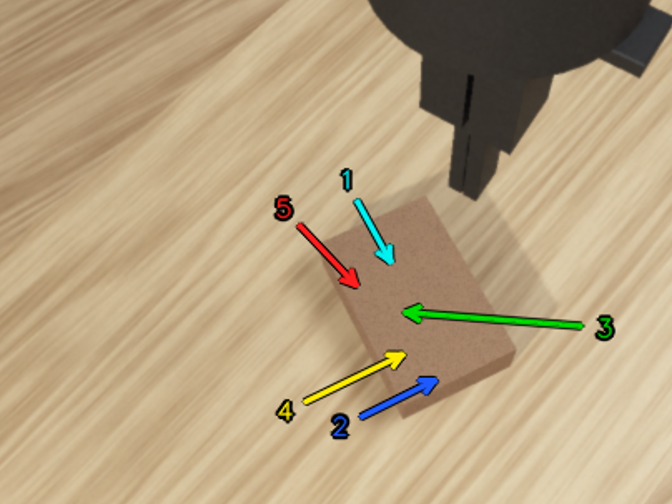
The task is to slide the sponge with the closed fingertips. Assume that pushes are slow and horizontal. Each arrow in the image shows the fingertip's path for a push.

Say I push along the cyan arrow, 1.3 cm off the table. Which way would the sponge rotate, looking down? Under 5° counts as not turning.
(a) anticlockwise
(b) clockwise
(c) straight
c
